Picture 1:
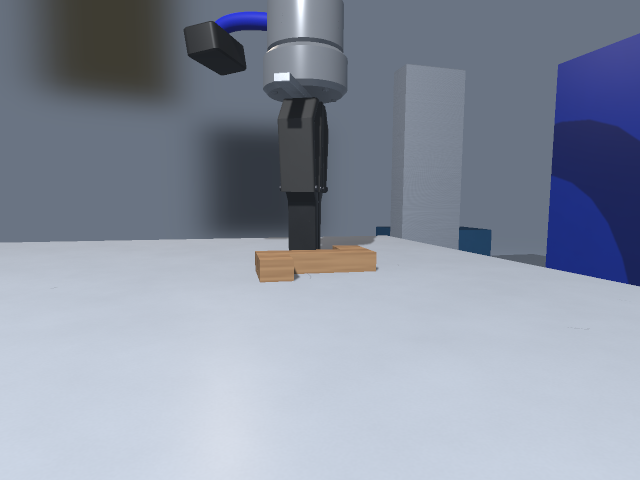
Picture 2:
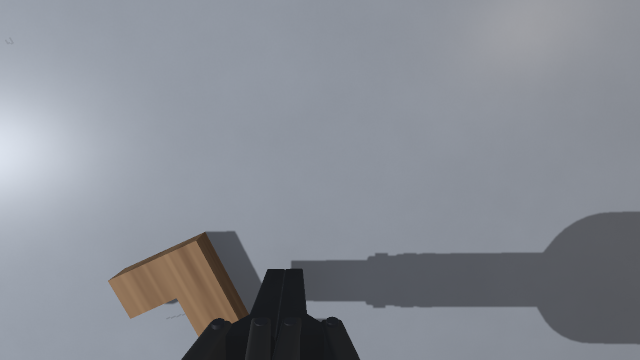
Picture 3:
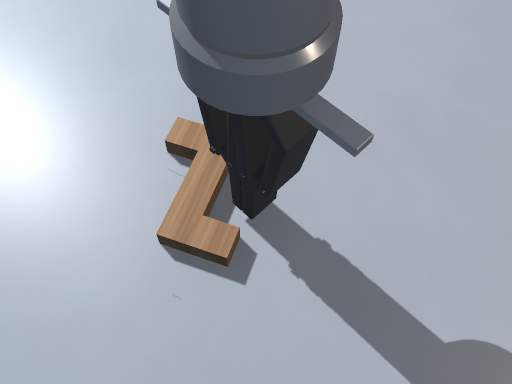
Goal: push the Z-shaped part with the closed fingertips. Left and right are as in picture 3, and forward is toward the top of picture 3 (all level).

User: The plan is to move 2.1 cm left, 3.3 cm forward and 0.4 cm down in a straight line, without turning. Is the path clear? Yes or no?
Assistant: No
